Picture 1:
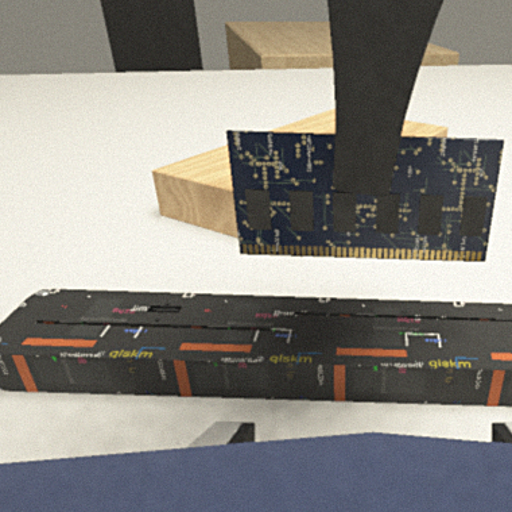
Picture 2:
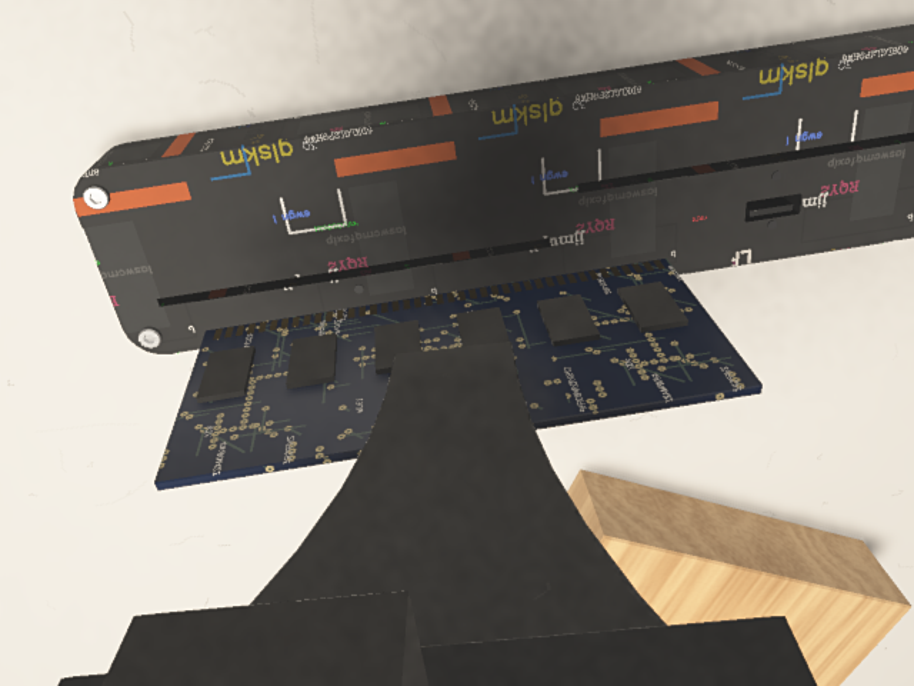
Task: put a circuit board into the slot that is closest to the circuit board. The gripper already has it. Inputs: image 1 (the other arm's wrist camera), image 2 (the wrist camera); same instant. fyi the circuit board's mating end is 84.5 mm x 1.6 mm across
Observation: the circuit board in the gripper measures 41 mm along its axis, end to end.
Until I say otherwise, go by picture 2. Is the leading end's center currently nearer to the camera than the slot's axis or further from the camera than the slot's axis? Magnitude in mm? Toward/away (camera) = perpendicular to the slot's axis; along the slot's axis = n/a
6.6 mm nearer
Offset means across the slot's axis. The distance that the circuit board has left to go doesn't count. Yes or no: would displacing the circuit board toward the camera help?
No
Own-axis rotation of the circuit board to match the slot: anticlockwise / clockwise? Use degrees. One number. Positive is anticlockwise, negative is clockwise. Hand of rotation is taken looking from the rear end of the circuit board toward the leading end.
0
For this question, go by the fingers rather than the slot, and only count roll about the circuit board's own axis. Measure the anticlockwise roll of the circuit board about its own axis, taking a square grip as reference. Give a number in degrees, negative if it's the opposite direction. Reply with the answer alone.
0
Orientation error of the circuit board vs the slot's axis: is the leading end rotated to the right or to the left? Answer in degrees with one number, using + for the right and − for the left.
0
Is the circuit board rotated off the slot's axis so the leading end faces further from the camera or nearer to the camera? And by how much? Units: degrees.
1° nearer
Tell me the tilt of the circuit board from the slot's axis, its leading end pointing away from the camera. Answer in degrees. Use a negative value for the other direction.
-1
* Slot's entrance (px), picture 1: (405, 316)
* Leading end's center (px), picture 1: (363, 257)
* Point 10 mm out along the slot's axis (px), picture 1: (407, 294)
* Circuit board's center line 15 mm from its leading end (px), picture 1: (363, 216)
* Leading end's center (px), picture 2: (437, 297)
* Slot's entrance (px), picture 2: (355, 272)
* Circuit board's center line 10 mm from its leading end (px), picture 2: (442, 325)
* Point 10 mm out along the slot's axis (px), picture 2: (354, 293)
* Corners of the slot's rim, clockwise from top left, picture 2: (163, 297), (543, 239), (544, 247), (166, 306)
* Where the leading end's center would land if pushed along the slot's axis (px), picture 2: (428, 240)
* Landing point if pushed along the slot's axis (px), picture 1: (361, 322)
